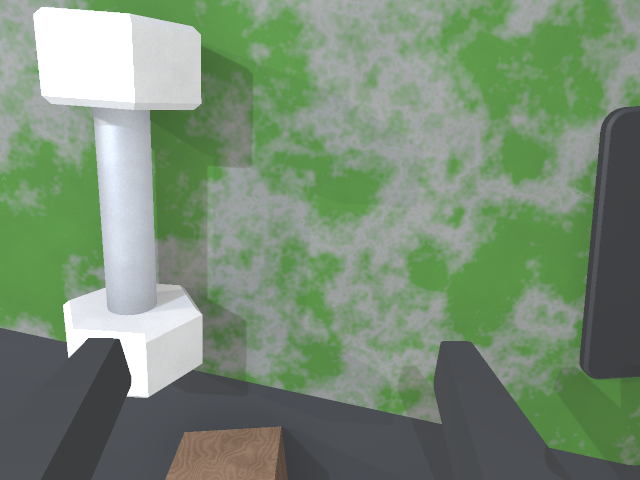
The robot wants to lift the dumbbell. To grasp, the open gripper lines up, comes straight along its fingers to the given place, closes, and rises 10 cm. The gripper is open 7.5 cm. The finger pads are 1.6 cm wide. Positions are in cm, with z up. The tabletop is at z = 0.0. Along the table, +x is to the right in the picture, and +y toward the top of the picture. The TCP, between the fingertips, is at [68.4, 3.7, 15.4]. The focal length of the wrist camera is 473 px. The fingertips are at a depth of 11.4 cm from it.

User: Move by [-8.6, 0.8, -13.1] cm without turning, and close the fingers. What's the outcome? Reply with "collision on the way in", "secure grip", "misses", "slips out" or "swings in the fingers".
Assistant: secure grip
